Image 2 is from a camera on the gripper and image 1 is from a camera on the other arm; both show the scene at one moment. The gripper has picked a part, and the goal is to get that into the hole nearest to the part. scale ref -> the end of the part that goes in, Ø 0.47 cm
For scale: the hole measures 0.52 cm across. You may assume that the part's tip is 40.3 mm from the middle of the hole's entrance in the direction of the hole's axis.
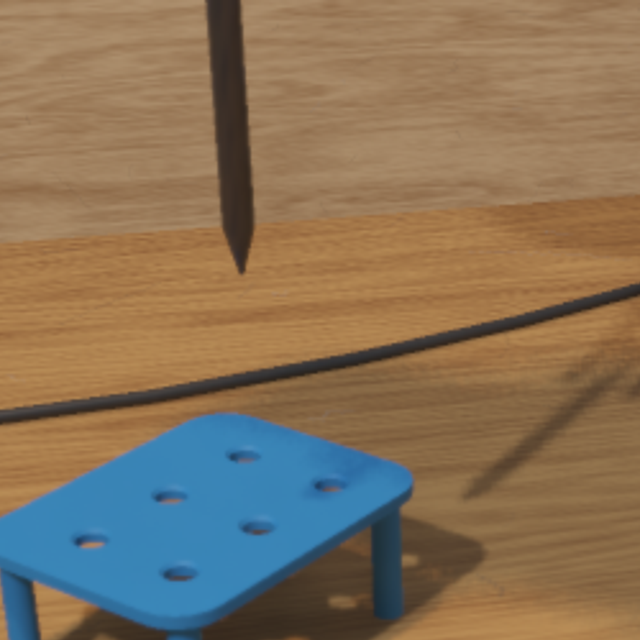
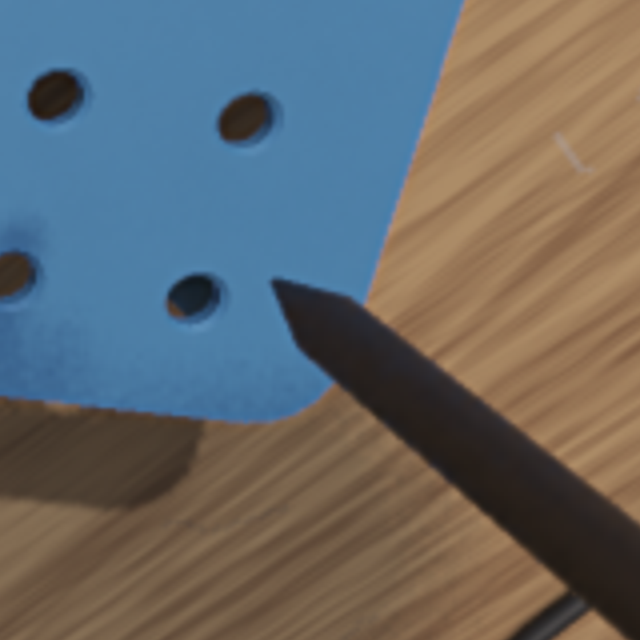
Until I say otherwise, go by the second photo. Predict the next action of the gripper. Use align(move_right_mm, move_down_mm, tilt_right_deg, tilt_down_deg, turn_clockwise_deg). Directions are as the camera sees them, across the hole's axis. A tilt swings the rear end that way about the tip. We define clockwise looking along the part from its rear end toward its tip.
align(0.0, 0.0, 0, 0, 0)
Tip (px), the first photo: (241, 274)
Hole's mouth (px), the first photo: (258, 524)
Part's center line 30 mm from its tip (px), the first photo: (227, 61)
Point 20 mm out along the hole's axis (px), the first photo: (250, 405)
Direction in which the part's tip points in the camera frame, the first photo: [-0.01, 0.83, 0.56]
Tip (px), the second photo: (275, 282)
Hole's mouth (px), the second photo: (58, 100)
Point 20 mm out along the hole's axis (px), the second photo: (150, 178)
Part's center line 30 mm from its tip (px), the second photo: (555, 515)
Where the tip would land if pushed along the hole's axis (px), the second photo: (58, 100)
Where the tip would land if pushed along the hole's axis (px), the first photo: (258, 525)
